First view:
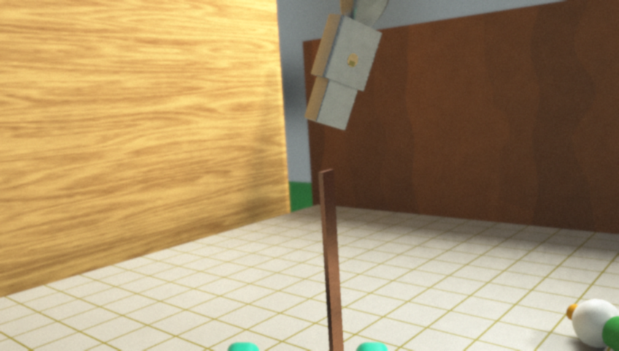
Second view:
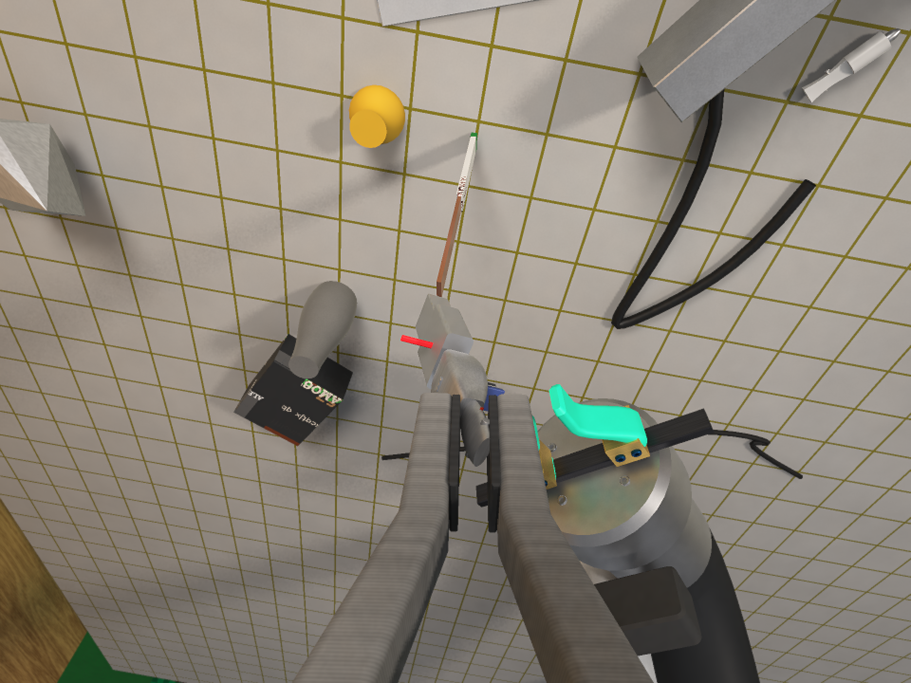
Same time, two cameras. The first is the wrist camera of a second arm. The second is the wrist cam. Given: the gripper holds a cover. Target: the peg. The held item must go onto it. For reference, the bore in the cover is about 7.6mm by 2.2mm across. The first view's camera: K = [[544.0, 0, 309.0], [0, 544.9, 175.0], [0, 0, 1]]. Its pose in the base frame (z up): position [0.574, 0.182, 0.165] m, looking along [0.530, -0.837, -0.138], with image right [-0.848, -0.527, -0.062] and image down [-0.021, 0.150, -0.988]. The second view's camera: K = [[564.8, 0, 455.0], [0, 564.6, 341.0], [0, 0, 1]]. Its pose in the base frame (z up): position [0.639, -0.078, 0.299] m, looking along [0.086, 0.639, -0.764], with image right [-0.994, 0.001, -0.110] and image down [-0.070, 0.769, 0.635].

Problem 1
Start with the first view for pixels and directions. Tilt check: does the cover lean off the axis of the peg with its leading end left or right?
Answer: Left
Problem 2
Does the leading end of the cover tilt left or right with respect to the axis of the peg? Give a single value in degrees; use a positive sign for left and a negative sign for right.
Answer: 21
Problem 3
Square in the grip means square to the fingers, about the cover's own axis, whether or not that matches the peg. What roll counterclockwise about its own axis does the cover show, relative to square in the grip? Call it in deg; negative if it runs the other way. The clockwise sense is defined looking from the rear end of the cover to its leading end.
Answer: -21
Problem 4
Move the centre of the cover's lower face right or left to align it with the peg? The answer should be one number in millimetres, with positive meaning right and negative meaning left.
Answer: -0.4
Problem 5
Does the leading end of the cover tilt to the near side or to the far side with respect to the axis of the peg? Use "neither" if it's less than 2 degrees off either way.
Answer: neither
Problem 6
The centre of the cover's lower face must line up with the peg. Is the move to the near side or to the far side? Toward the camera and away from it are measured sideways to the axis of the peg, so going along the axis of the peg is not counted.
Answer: Near side
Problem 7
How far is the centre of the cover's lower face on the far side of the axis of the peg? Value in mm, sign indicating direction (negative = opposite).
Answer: 1.5
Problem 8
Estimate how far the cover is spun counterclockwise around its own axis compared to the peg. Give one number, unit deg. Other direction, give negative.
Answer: -22
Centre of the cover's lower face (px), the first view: (324, 124)
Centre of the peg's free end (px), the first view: (326, 170)
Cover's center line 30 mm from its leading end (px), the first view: (353, 32)
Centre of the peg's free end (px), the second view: (438, 290)
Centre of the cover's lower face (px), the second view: (431, 313)
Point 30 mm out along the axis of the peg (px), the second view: (425, 347)
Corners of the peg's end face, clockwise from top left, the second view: (436, 281), (441, 282), (441, 299), (436, 298)
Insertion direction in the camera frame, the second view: [0.11, -0.64, 0.76]
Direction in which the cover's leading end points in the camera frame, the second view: [-0.19, -0.46, 0.87]
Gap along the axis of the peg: 14.9 mm
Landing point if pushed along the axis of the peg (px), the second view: (437, 287)
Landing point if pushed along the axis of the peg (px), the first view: (327, 170)
